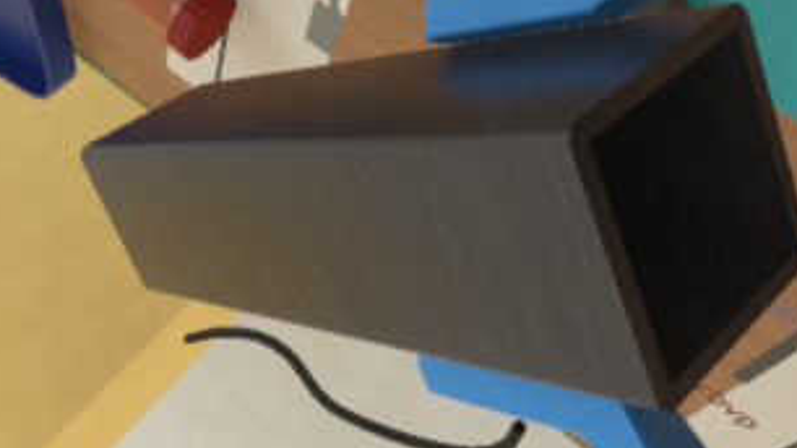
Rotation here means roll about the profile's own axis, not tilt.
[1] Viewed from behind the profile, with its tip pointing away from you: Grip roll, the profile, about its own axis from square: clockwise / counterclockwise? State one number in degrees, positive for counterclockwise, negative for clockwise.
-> +29

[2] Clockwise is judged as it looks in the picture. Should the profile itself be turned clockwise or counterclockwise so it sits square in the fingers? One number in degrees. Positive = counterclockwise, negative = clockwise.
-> -29

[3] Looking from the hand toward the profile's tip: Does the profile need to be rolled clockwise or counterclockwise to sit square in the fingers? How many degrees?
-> 29 degrees clockwise

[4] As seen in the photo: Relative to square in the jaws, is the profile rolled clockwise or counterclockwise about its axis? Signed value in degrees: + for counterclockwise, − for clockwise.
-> +29

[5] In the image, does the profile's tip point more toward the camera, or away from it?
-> away
